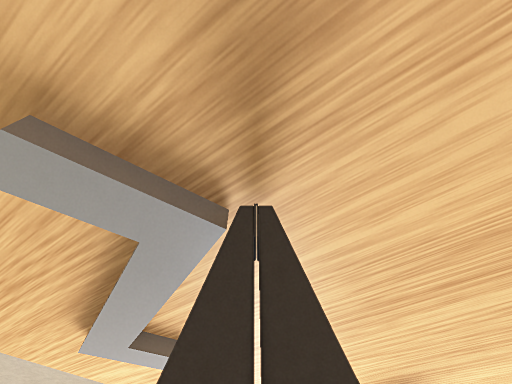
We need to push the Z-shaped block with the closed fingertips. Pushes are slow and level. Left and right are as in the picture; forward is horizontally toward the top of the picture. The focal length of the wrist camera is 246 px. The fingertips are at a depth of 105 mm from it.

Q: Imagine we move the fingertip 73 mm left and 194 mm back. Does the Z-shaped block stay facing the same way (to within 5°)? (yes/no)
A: no

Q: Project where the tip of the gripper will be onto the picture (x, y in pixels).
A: (174, 375)

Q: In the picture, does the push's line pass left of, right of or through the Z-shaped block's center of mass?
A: Right of it
